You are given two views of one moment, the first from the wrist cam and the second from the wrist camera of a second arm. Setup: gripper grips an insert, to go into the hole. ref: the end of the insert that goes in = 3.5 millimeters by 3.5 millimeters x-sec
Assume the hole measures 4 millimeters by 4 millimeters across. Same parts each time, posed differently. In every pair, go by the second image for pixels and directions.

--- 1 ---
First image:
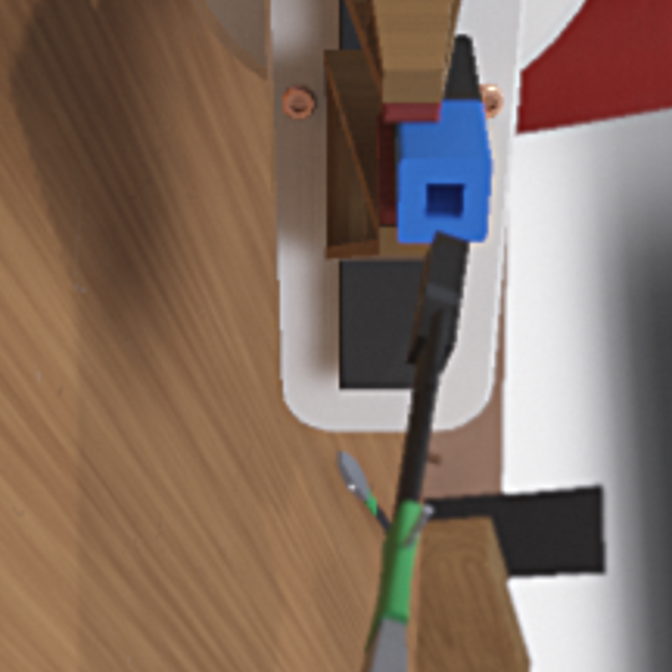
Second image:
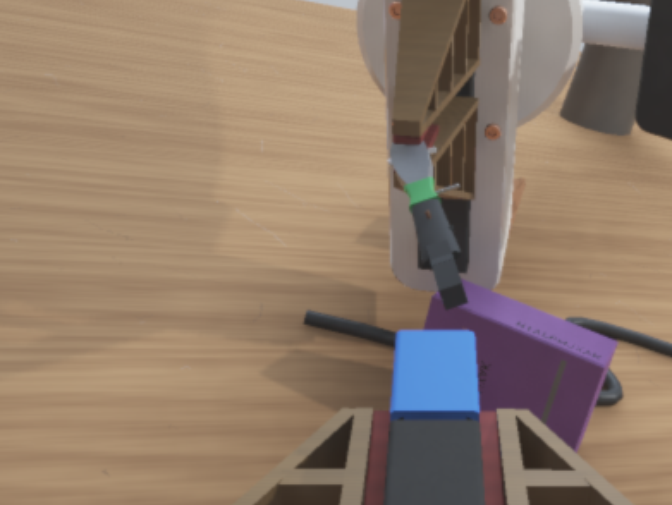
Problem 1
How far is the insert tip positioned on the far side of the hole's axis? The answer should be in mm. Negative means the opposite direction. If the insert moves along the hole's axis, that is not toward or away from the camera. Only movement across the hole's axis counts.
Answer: +0.7

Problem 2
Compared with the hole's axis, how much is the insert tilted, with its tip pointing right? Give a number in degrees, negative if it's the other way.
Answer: +7.2

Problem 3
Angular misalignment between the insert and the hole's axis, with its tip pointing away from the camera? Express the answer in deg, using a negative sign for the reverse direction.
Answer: -7.9

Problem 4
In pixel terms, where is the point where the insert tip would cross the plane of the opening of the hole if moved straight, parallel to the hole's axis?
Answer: (455, 365)

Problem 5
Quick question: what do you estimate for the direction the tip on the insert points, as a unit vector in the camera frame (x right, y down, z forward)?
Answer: [0.12, 0.40, -0.91]

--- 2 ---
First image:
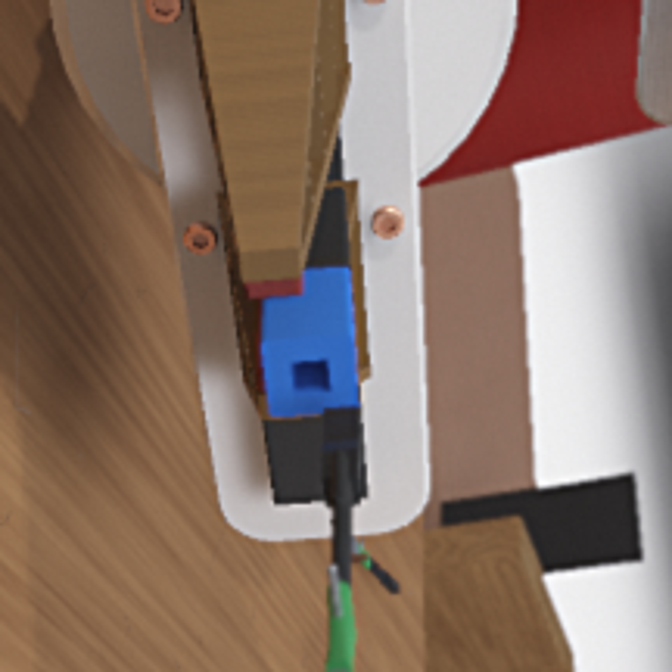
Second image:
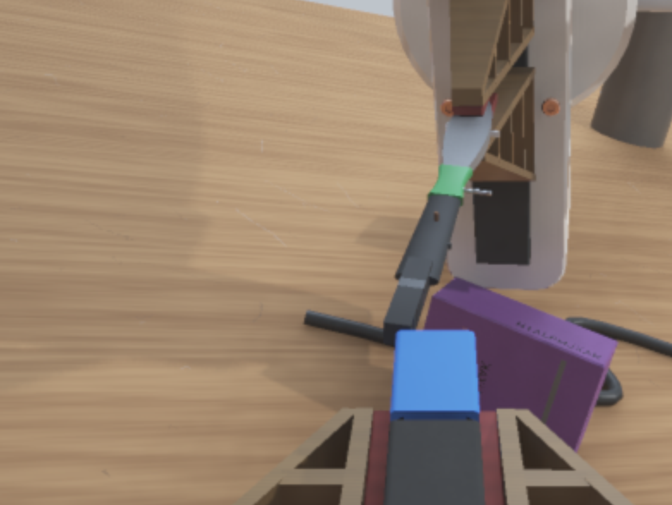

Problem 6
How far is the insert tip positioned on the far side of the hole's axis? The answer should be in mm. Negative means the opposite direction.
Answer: -2.8

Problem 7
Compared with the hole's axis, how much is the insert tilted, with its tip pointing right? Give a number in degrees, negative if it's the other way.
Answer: -9.7

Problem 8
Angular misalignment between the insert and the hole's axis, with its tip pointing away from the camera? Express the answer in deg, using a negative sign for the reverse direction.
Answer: -0.4

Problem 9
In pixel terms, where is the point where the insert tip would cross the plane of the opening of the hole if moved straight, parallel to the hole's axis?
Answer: (396, 342)

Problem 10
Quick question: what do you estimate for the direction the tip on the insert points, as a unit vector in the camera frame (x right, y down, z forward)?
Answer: [-0.17, 0.50, -0.85]

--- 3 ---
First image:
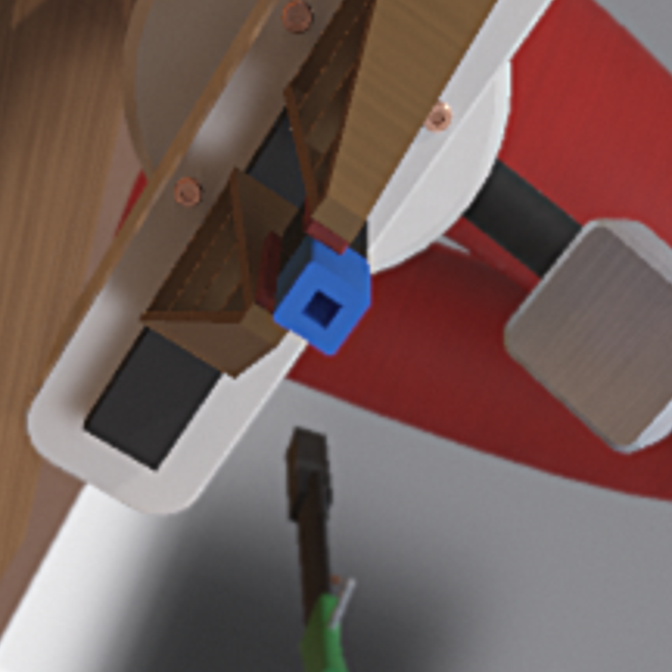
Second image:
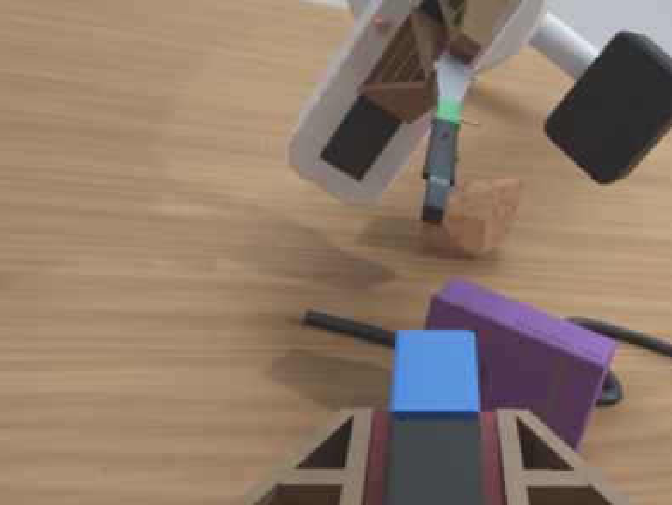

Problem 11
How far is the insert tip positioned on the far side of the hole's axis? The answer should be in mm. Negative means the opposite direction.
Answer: +1.1

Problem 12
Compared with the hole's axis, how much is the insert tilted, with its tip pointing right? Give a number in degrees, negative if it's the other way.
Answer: -3.8

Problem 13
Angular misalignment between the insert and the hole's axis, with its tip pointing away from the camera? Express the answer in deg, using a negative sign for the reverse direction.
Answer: +1.4

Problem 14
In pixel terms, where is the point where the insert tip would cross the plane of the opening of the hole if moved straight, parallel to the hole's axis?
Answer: (431, 367)

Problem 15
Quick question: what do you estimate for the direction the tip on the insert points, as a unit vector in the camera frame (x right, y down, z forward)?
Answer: [-0.07, 0.54, -0.84]

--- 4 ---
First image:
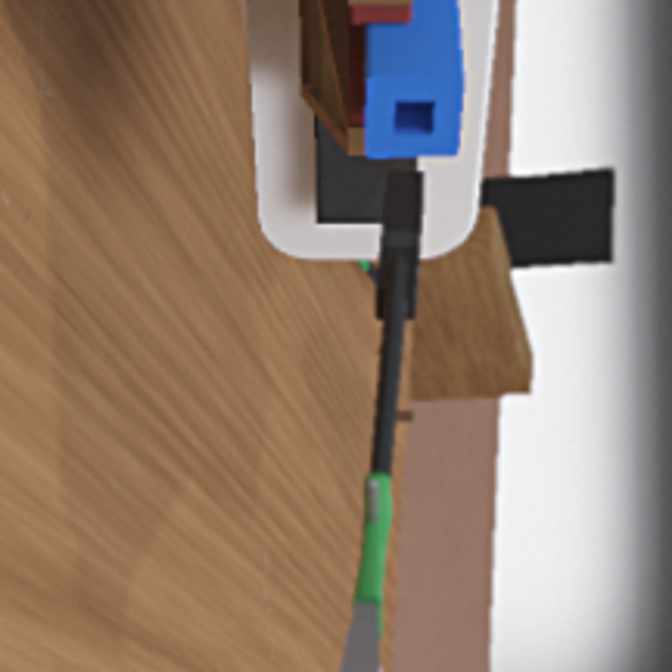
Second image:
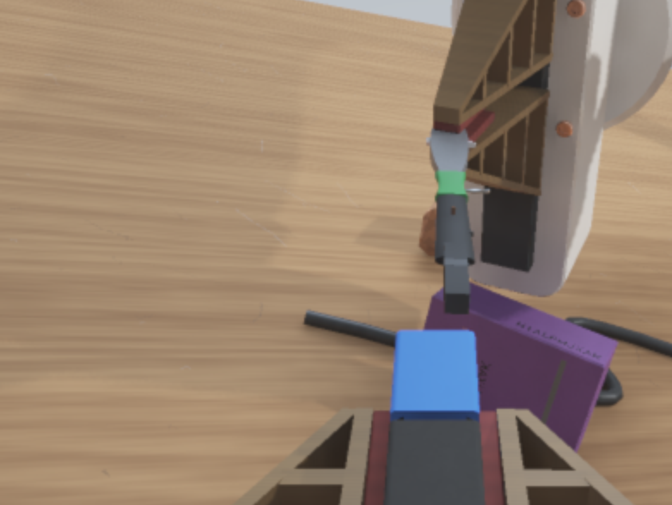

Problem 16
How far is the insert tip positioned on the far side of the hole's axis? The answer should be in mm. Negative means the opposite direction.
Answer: +1.3

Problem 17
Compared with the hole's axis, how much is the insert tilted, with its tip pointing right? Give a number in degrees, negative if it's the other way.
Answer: +0.4

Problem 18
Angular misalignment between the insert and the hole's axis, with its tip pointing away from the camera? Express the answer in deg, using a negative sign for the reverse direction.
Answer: -4.6

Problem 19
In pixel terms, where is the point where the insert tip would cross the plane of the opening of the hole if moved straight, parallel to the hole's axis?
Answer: (459, 369)

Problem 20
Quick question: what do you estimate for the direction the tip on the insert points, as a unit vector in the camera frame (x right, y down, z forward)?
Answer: [0.00, 0.45, -0.89]

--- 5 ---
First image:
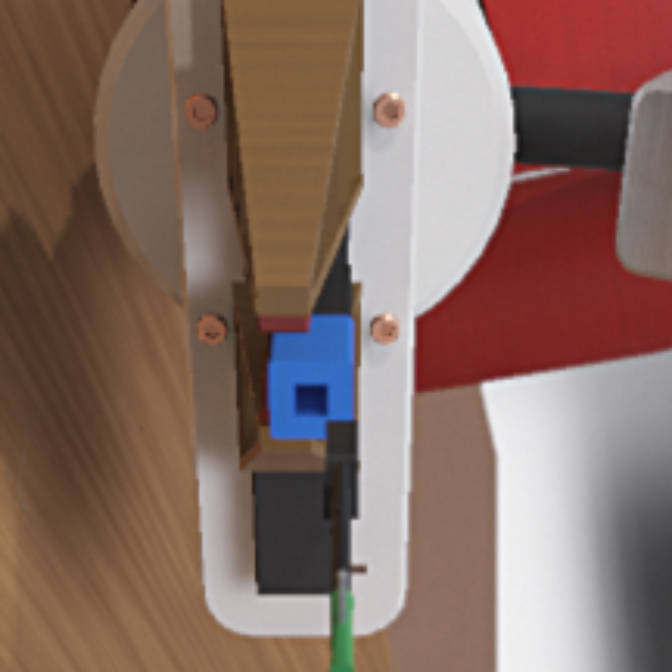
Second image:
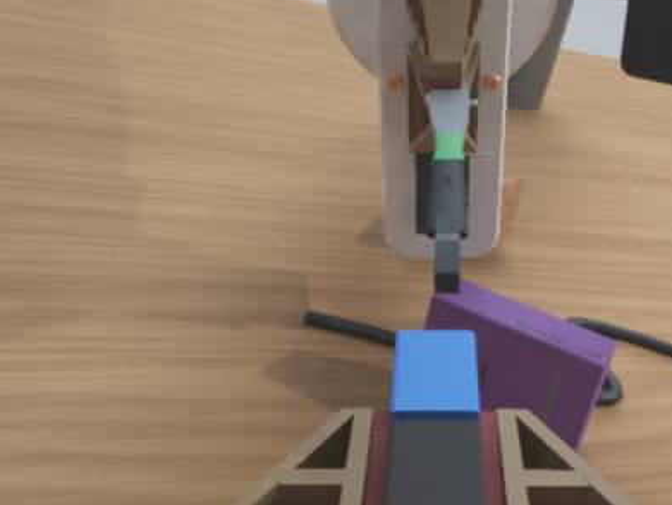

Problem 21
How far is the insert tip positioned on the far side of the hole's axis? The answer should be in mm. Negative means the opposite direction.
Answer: -3.6

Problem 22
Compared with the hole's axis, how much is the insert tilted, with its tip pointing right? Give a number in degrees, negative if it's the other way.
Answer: -1.0

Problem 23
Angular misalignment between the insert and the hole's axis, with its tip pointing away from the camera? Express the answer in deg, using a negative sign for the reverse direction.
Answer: 0.0

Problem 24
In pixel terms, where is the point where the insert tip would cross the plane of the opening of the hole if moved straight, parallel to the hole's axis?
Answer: (447, 338)

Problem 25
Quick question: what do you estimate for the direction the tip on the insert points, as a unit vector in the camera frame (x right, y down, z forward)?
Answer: [-0.02, 0.52, -0.85]
